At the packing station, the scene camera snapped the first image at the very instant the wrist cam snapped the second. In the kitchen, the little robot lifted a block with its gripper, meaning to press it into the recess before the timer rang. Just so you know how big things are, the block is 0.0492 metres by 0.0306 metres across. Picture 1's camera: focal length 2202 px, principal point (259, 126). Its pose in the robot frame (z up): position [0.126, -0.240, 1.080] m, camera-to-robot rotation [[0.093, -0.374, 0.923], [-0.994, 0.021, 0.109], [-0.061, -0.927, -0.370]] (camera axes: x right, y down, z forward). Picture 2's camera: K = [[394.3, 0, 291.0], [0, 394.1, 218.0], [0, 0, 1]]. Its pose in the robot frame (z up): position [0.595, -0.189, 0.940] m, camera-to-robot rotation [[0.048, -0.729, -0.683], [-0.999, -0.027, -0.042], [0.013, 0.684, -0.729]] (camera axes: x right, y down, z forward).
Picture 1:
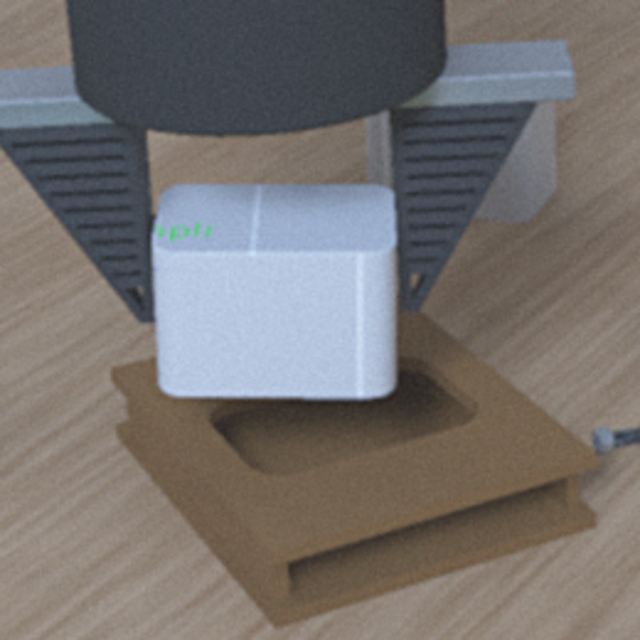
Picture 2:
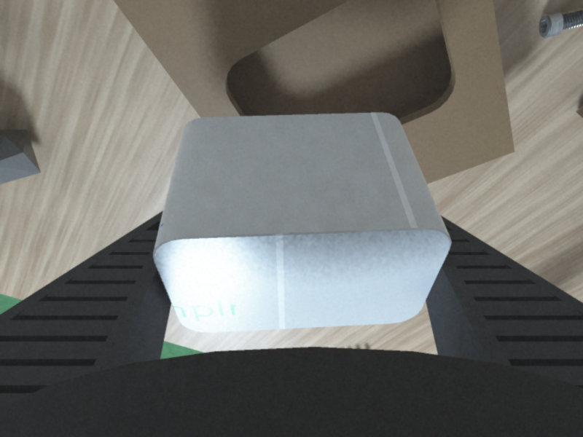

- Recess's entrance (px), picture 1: (343, 413)

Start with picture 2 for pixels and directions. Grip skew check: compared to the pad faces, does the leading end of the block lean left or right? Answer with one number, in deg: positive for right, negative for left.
-3

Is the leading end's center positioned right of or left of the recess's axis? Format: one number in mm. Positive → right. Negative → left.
-14

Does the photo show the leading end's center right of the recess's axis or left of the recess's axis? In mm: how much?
Left, 14 mm
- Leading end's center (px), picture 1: (278, 358)
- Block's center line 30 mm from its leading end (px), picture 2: (301, 271)
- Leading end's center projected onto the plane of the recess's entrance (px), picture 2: (291, 127)
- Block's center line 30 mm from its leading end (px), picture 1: (275, 233)
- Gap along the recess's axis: 20 mm
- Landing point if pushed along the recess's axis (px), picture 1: (283, 441)

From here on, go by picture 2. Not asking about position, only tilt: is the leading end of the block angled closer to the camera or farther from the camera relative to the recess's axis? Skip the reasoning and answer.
Closer

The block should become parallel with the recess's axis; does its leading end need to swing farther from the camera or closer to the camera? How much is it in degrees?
Farther, 4°

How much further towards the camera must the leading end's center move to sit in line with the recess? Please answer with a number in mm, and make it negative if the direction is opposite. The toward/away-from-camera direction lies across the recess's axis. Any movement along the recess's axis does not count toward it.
9
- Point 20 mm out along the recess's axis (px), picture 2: (349, 127)
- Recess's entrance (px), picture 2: (340, 87)

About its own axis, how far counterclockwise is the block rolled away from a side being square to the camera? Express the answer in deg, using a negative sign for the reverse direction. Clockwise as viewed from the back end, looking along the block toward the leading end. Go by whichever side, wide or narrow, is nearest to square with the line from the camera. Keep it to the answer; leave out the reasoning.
-4
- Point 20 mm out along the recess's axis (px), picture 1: (339, 331)
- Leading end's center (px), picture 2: (292, 169)
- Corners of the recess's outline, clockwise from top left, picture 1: (196, 409), (414, 350), (493, 416), (264, 483)

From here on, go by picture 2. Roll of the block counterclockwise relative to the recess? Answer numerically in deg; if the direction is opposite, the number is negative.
-27
